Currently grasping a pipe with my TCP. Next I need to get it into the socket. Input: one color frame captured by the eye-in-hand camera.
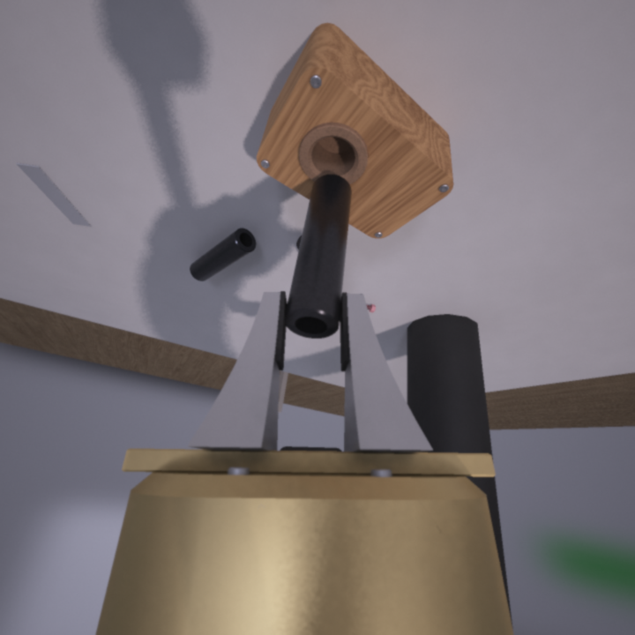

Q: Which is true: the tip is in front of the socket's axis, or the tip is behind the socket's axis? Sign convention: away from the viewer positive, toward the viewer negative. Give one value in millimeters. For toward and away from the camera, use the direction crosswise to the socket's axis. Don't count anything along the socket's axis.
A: 15.5
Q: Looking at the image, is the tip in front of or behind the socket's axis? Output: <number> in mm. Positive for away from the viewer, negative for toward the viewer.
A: 15.5
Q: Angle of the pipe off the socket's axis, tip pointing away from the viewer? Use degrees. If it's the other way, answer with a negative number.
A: 7.5
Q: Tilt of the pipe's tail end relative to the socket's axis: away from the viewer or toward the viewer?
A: Toward
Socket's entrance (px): (332, 160)
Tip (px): (331, 192)
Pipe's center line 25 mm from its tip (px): (326, 226)
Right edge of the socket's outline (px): (354, 163)
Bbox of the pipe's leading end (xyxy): [311, 174, 351, 209]
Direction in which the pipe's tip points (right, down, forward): [0.12, -0.83, 0.54]
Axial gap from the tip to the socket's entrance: 3.7 mm
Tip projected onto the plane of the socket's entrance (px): (332, 187)
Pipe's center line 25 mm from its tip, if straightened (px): (326, 231)
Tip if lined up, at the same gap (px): (332, 165)
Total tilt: 7.5 degrees
